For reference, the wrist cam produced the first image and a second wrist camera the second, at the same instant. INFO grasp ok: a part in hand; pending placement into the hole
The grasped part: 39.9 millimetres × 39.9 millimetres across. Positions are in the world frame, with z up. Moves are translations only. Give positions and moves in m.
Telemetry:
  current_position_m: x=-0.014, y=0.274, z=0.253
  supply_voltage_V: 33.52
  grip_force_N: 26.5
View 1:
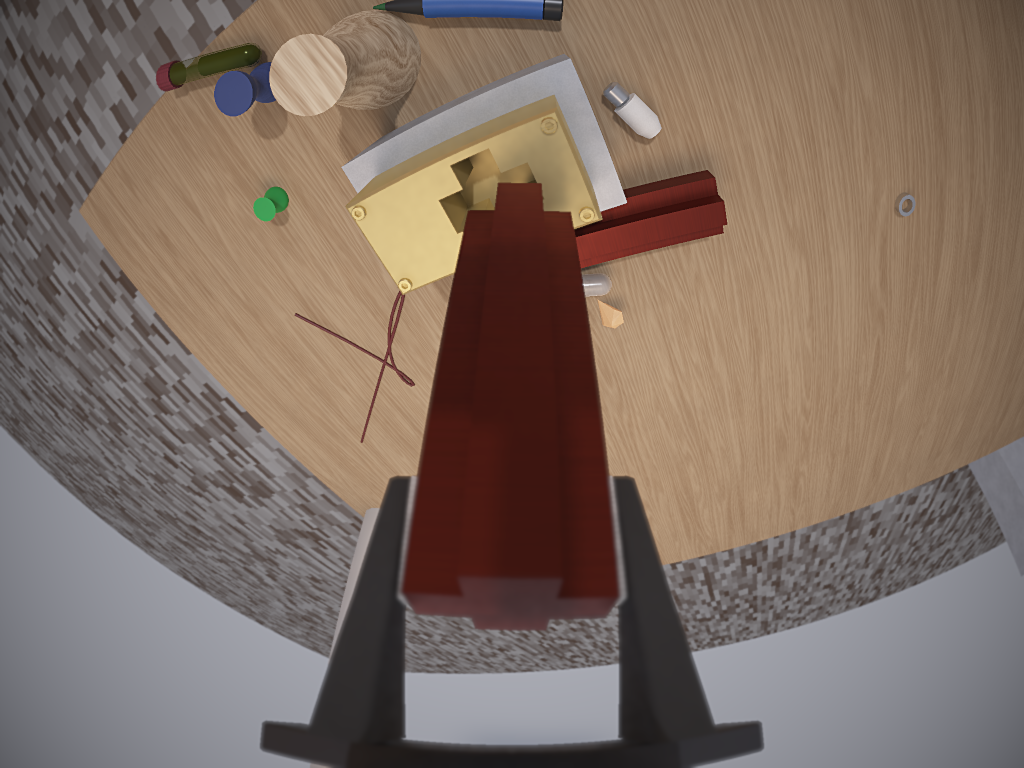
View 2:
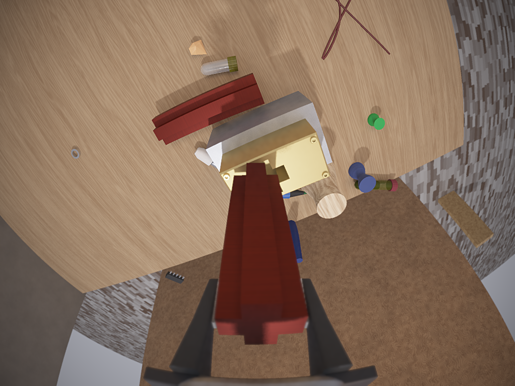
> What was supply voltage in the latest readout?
33.52 V
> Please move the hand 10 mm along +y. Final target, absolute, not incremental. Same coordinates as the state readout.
x=-0.014, y=0.284, z=0.253
